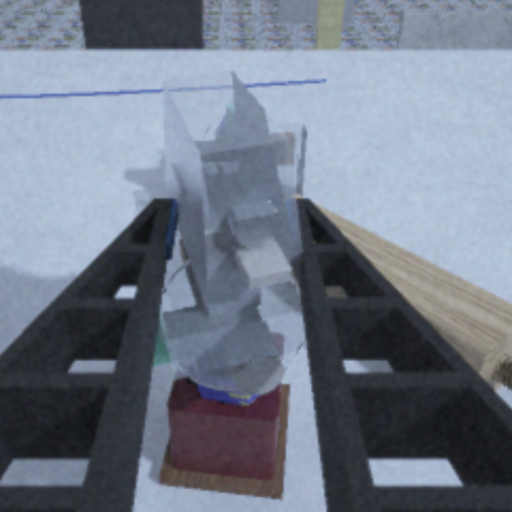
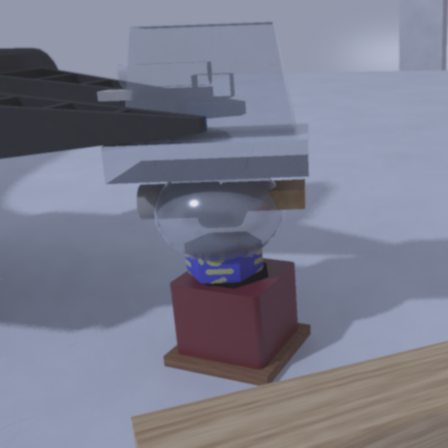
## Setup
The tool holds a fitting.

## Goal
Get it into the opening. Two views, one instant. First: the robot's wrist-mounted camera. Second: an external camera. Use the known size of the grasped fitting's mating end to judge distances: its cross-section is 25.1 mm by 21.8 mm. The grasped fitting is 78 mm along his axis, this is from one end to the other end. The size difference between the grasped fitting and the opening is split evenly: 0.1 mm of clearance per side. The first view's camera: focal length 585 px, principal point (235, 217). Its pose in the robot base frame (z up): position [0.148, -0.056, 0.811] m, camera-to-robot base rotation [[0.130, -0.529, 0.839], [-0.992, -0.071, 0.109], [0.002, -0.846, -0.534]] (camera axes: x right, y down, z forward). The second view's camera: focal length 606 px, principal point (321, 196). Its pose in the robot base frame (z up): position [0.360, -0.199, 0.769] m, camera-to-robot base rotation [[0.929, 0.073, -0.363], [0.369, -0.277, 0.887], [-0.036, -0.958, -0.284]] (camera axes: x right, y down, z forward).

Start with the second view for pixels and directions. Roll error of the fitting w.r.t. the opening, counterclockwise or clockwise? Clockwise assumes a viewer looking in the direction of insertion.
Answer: Counterclockwise
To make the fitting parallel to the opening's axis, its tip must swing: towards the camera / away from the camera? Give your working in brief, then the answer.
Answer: Tip at (225, 271)
50 mm back along its center line: (213, 118)
If it were straight, that would be at (211, 119)
The difference has a component of 1.2 px away from the camera
At about 0.5 px/mm, that's 1.2 / 0.5 = 2.4 mm
Its back end leans asin(2.4 / 50) = 3° that way, so its tip points towards the camera
Answer: Away
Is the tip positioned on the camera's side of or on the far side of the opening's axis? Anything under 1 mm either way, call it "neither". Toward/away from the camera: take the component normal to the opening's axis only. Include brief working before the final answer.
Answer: The second view: tip at (225, 271), opening at (234, 272)
The first view: tip at (235, 372), opening at (229, 368)
Let g be the gap along the axis, d the offset away from the second view's camera, and s the offset to the right in the second view
s ≈ -2.8 mm
In the second view it looks 0.9 mm out along the axis: 0.92 g + 0.39 d = 0.9
In the first view it looks 1.6 mm across the axis (right is positive): -0.92 d - 0.4 s = 1.6
Solving: g = 1.2 mm, d = -0.5 mm
Answer: neither
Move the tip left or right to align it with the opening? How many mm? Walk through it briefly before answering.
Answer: Tip at (225, 271), opening at (234, 272)
Gap along the axis ≈ 1.2 mm
Pushed straight in, it lands at (225, 274)
Its miss has a component of 8.7 px left
Scale that way ≈ 3.07 px/mm
Offset = 8.7 / 3.07 = 2.8 mm
Answer: Right, 2.8 mm
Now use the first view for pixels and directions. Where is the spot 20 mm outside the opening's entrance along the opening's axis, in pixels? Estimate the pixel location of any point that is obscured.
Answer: (229, 314)
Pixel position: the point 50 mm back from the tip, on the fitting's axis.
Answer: (225, 219)
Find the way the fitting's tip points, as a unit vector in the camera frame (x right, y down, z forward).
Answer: [0.04, 0.84, 0.54]
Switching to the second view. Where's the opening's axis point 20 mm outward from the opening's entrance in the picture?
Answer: (229, 215)
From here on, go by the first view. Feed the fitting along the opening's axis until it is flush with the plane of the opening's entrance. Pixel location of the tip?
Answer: (235, 375)
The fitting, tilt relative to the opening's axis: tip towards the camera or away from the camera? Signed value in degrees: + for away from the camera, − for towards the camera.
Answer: 1
